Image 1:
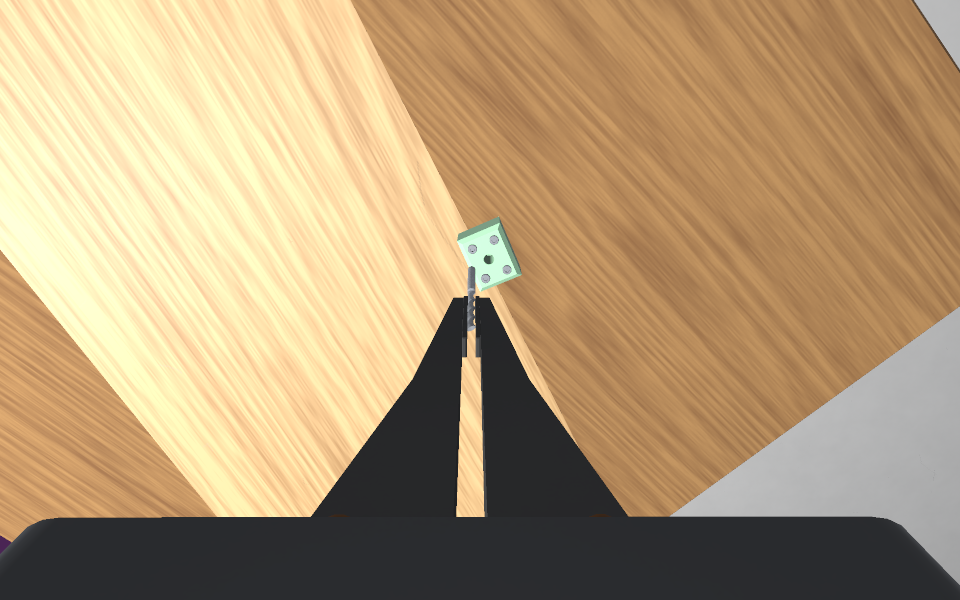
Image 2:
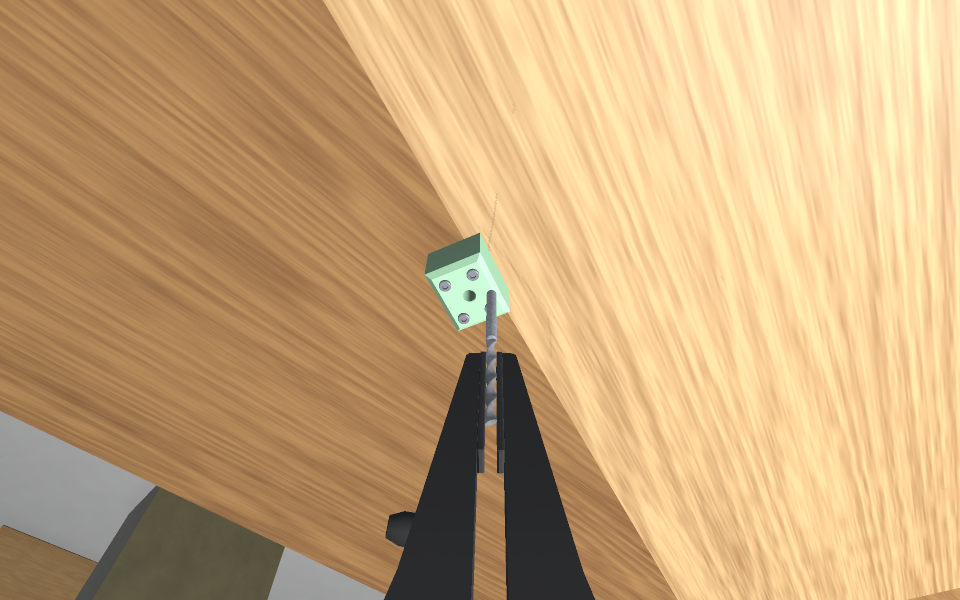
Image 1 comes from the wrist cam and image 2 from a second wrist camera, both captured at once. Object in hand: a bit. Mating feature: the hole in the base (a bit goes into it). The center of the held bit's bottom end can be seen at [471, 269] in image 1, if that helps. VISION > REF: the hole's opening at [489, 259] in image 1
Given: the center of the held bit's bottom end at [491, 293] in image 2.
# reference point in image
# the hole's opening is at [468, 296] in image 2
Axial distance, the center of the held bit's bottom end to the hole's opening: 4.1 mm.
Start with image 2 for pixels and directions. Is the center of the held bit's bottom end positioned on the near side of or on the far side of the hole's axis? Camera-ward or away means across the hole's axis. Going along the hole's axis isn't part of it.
near side

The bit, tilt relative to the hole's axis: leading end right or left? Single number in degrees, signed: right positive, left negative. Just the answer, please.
1

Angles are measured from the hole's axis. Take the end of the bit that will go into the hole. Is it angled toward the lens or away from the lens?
Away from the lens

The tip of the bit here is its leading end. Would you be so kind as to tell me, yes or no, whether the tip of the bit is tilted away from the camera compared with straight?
Yes
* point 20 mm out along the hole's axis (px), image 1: [489, 272]
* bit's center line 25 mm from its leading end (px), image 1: [471, 290]
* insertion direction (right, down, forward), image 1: [0.01, -0.33, 0.94]
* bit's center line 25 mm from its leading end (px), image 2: [491, 336]
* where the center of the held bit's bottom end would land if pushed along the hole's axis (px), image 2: [491, 287]
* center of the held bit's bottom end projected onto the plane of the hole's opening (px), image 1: [471, 266]

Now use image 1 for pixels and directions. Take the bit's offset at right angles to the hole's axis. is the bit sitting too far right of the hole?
no
